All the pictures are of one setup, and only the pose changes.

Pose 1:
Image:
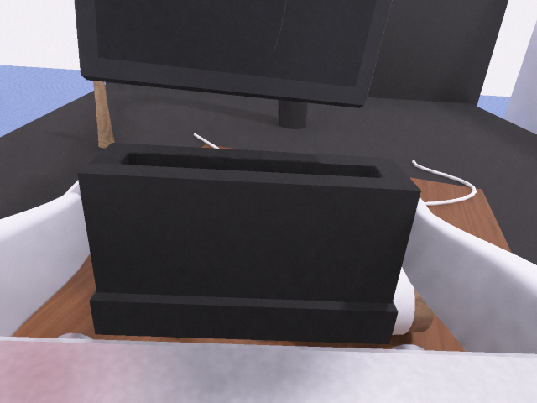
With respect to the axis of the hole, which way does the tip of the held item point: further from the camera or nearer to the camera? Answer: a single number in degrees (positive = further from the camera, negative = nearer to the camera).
3
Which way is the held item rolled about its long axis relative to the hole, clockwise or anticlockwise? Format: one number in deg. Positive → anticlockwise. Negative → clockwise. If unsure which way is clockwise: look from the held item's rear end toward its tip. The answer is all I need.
8
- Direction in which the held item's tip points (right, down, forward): [-0.14, 0.87, 0.47]

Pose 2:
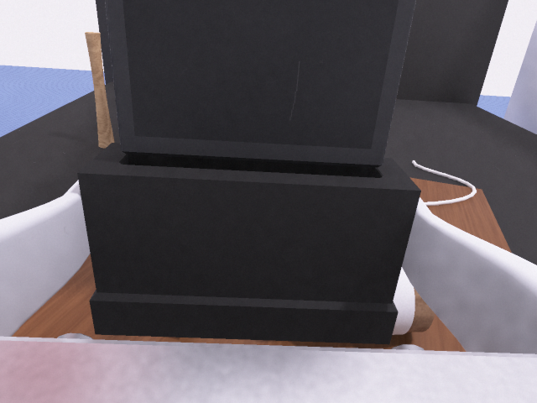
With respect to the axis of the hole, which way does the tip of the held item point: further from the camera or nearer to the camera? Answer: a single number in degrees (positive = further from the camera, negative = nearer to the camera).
0
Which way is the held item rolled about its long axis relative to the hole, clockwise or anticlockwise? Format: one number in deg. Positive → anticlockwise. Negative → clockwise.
0
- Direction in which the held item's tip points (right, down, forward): [-0.06, 0.90, 0.44]

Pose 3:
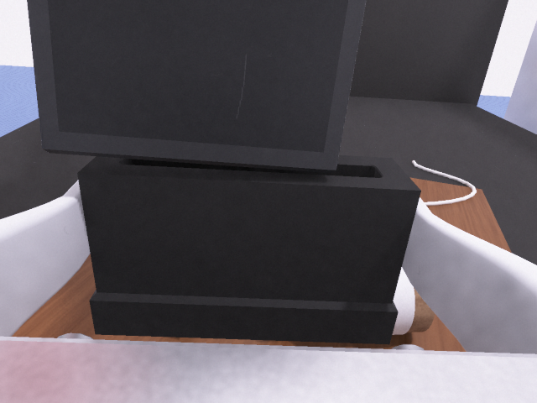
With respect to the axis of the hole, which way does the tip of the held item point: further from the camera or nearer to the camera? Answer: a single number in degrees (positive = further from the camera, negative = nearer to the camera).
-5
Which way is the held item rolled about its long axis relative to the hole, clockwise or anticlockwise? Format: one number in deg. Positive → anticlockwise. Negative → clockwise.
5
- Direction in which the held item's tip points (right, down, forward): [-0.11, 0.93, 0.36]

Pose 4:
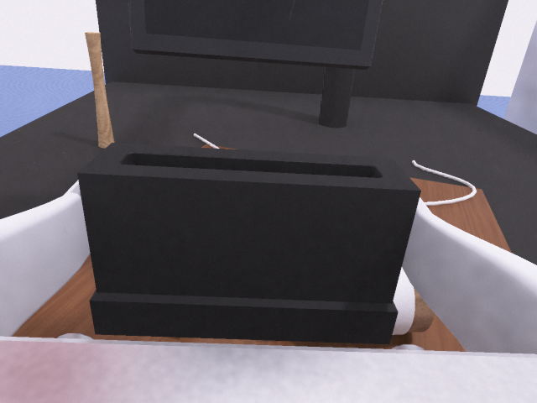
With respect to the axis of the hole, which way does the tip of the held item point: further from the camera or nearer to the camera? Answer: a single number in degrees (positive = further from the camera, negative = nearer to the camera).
0
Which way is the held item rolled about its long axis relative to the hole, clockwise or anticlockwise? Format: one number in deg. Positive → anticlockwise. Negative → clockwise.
5
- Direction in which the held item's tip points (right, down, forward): [-0.08, 0.90, 0.43]

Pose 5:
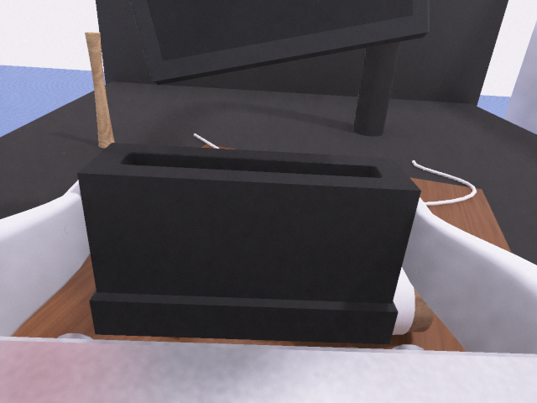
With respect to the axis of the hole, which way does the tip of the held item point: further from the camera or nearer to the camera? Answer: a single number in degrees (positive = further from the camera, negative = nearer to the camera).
0
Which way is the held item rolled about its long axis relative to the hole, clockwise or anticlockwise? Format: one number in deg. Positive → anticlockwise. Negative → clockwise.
0
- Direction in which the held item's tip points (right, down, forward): [0.17, 0.89, 0.43]

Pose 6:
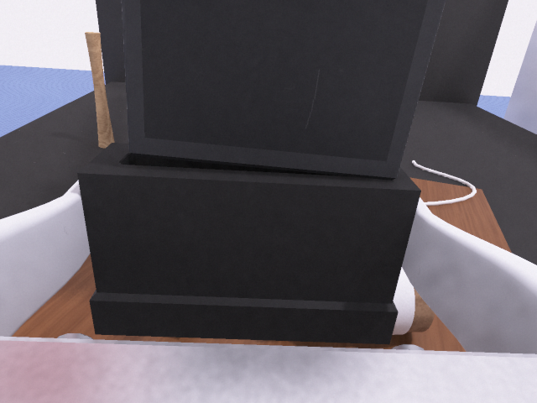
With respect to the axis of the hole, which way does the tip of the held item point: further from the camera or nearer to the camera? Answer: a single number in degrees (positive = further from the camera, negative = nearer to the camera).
0
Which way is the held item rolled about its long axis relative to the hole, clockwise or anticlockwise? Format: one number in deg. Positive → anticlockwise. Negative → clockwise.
0
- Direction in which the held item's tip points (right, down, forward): [-0.11, 0.89, 0.44]

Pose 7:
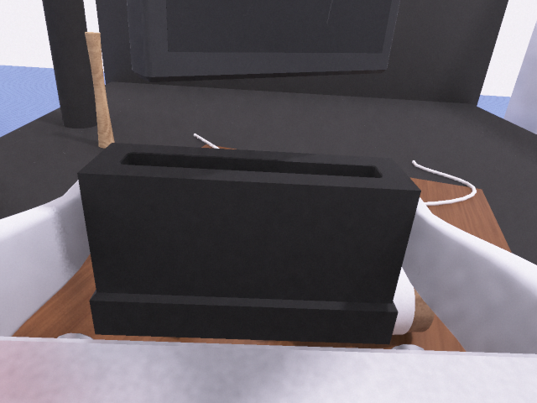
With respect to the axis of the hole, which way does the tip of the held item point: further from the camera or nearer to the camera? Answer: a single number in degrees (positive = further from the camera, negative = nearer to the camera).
0
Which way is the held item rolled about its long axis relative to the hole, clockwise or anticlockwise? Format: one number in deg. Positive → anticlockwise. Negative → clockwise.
35
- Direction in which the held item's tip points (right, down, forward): [-0.07, 0.90, 0.44]

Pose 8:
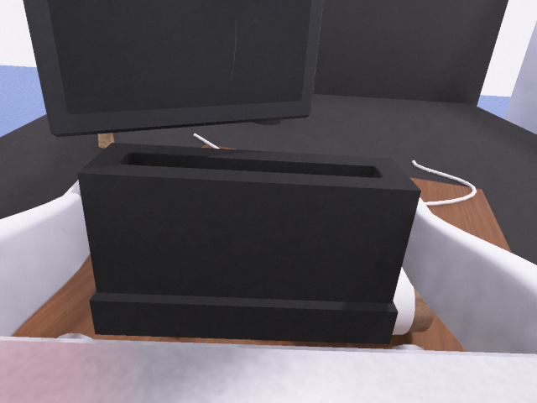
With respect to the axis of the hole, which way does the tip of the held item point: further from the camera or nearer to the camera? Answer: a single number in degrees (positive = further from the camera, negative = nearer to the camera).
2
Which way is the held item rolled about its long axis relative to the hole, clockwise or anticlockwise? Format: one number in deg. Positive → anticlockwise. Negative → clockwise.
25
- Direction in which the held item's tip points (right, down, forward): [-0.06, 0.88, 0.47]
